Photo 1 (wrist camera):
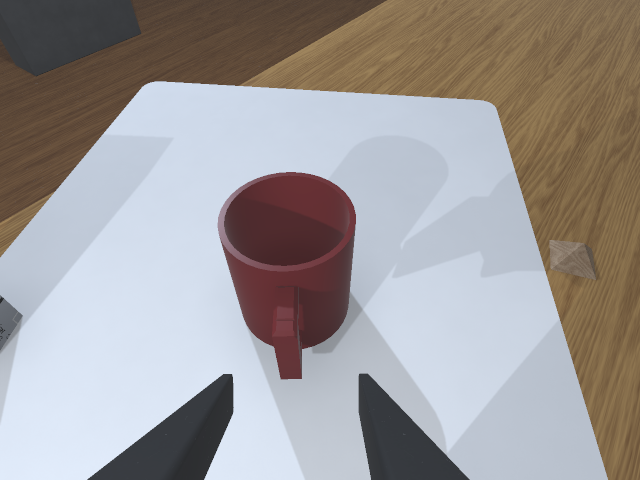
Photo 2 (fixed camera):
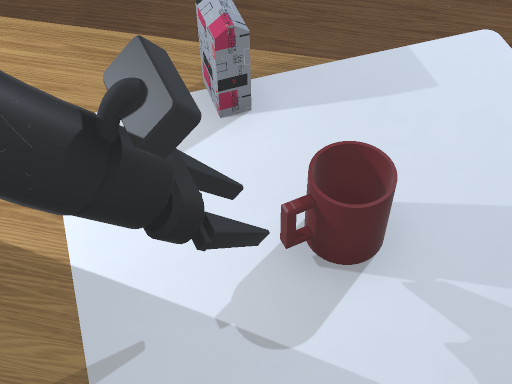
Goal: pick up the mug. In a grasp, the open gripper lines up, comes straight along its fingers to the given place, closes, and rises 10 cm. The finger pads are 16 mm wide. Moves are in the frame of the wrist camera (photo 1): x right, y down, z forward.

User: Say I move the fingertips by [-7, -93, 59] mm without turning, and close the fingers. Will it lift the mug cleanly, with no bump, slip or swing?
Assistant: No.

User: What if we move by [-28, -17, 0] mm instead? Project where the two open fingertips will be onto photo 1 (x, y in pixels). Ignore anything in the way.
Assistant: [159, 347] and [284, 347]

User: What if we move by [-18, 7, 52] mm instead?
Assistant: [219, 367] and [312, 366]

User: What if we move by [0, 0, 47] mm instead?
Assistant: [254, 356] and [349, 356]
